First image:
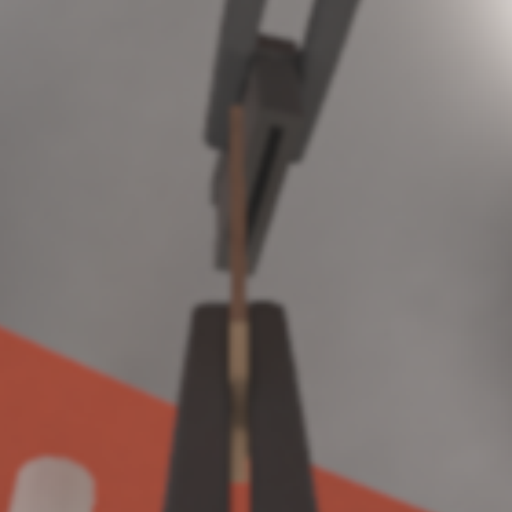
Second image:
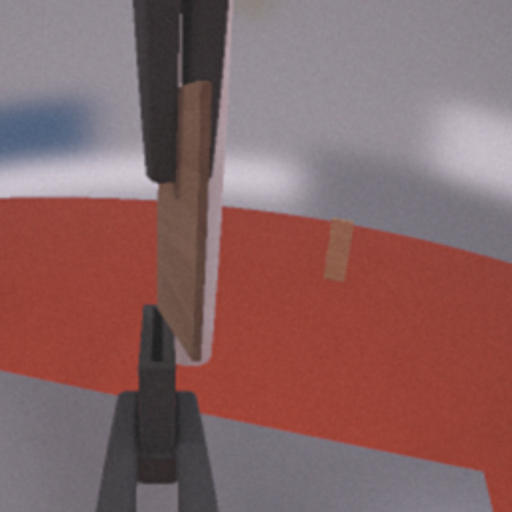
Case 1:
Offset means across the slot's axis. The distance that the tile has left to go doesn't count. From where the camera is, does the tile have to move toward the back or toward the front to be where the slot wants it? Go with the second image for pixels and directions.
back
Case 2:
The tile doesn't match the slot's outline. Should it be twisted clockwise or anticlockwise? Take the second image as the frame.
clockwise
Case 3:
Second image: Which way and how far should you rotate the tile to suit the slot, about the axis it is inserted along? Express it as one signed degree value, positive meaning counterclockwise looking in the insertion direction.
-14°
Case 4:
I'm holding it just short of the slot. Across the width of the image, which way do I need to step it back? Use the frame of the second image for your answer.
To the left.
